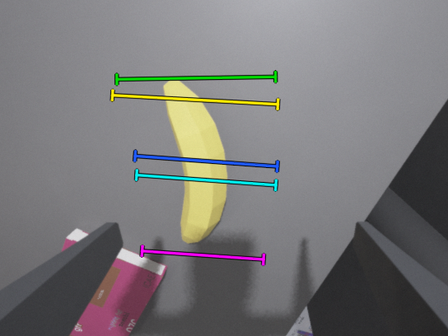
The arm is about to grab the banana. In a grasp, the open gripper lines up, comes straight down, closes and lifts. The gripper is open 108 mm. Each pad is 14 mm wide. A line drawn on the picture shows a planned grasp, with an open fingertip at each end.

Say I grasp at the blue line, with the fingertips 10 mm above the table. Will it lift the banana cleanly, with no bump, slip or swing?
Yes
